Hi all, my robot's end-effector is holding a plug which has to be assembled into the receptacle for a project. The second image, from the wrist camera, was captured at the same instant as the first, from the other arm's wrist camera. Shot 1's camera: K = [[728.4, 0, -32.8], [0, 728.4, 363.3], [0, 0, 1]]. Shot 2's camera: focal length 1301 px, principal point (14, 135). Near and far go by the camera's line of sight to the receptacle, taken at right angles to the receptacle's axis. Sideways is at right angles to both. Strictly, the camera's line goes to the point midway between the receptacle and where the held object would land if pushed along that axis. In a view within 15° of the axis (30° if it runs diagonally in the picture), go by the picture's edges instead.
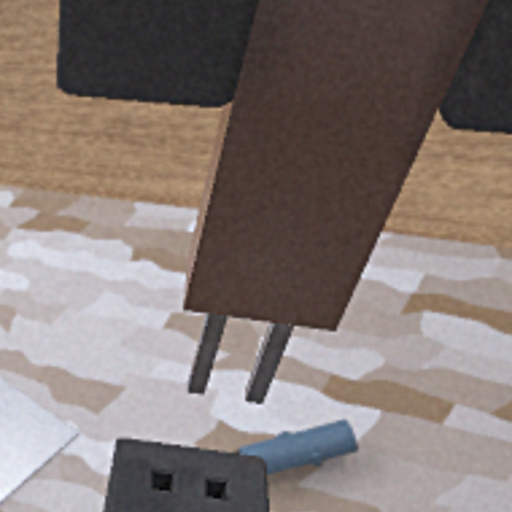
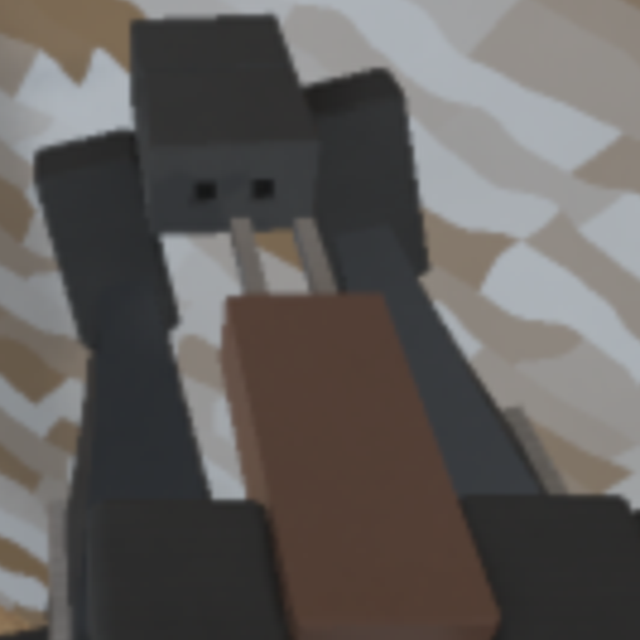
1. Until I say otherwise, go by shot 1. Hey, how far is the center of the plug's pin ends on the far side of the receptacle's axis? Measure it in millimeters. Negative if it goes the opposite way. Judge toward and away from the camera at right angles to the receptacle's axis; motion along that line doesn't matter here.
4

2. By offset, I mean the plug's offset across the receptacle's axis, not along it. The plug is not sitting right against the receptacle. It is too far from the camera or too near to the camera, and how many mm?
Too far from the camera, by 4 mm.

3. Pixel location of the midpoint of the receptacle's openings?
(189, 484)

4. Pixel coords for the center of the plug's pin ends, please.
(224, 392)

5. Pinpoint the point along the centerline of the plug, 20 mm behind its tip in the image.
(286, 207)

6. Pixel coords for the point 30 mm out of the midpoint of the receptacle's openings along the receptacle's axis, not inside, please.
(271, 234)

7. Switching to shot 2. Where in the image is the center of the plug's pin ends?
(271, 226)

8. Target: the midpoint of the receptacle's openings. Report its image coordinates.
(235, 191)

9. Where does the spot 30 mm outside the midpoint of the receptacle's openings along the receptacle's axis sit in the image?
(299, 450)

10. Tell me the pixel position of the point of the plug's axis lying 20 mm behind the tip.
(321, 409)

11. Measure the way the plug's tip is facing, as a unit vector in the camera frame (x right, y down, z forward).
[-0.01, -0.55, 0.83]

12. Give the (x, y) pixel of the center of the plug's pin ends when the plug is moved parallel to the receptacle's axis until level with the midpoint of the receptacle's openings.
(251, 156)

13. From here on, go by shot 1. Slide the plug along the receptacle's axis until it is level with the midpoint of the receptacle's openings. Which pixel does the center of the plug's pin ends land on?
(203, 455)
